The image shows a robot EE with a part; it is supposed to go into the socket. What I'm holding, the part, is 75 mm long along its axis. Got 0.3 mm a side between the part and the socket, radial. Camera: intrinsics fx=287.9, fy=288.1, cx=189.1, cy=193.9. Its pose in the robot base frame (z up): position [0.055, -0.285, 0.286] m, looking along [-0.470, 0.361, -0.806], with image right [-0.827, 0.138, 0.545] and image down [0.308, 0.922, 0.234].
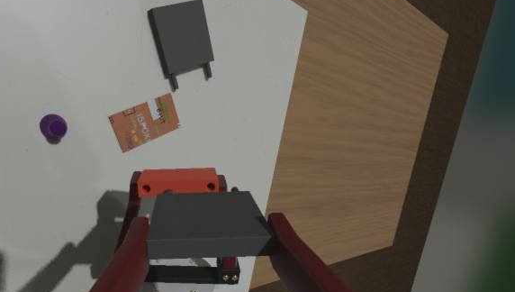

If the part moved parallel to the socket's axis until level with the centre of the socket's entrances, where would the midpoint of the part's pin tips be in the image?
(201, 190)

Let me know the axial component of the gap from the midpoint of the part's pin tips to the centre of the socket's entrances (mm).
1.5

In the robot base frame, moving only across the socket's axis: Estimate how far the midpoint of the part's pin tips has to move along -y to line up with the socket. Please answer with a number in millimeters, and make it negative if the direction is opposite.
3.8

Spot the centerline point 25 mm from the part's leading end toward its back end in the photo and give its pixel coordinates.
(204, 205)

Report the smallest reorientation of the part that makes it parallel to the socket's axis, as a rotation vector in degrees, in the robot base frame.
[0, 0, 0]

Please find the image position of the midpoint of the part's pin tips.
(201, 190)

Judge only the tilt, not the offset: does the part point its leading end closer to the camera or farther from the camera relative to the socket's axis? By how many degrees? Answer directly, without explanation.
0°

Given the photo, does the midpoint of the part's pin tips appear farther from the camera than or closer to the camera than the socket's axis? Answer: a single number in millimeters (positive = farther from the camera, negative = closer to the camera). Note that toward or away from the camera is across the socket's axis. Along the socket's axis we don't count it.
2.1

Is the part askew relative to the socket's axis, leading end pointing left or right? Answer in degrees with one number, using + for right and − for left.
0

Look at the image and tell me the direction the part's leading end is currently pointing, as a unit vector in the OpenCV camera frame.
[-0.01, -0.37, 0.93]

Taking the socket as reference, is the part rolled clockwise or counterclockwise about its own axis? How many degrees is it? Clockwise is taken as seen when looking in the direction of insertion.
0°

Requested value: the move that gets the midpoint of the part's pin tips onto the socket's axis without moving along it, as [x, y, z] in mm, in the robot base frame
[13.8, -3.8, -8.9]

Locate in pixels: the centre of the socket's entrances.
(178, 188)
